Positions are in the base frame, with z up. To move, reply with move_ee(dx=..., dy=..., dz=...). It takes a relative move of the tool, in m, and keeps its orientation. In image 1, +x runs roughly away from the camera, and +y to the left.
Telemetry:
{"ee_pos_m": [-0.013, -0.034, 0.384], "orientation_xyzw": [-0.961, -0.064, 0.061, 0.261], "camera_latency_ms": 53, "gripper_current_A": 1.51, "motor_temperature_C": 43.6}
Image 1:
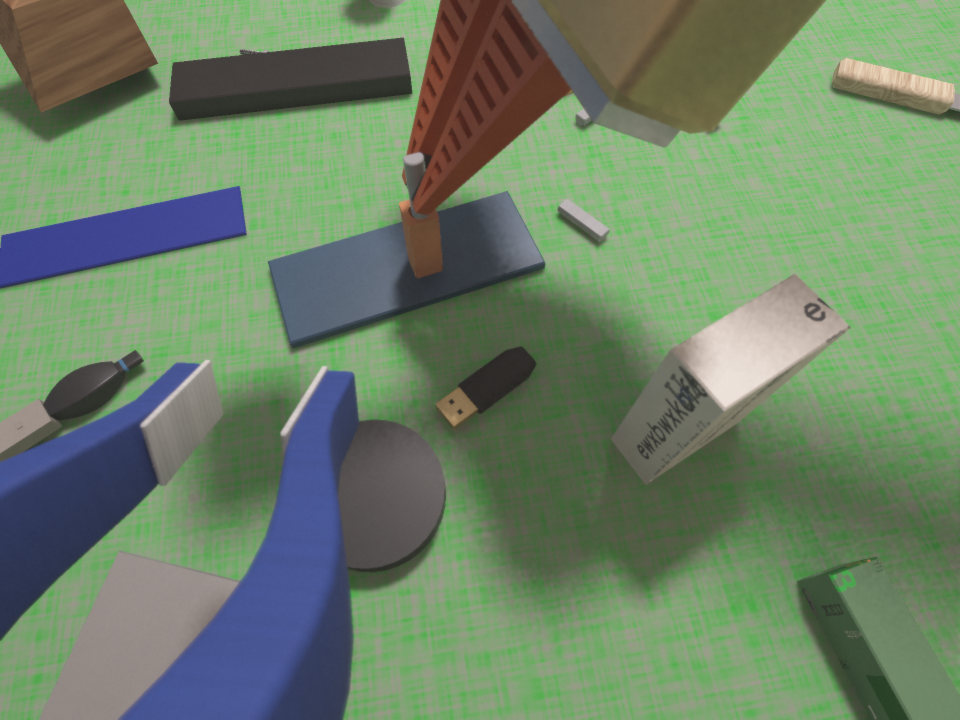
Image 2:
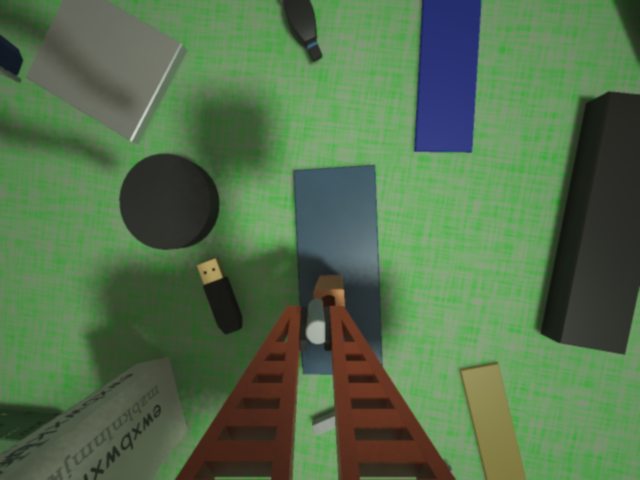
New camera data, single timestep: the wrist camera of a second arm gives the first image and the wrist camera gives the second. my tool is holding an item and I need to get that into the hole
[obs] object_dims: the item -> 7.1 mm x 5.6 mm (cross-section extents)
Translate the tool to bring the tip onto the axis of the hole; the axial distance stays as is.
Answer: move_ee(dx=0.005, dy=0.001, dz=0.000)

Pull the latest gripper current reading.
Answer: 1.51 A

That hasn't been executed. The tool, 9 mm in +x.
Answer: move_ee(dx=0.009, dy=0.000, dz=0.000)
